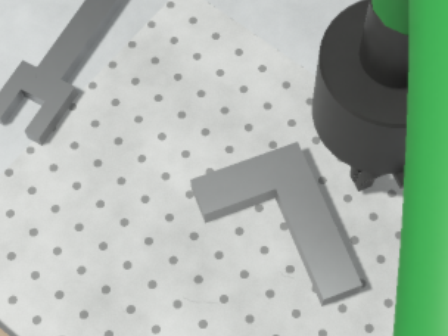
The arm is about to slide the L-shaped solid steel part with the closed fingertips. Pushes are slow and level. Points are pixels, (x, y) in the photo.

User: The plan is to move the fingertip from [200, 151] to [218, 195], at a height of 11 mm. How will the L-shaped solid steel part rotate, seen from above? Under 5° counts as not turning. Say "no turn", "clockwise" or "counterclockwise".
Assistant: counterclockwise

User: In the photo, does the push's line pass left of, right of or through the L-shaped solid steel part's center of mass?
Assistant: Left of it

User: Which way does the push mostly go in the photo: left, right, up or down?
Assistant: down
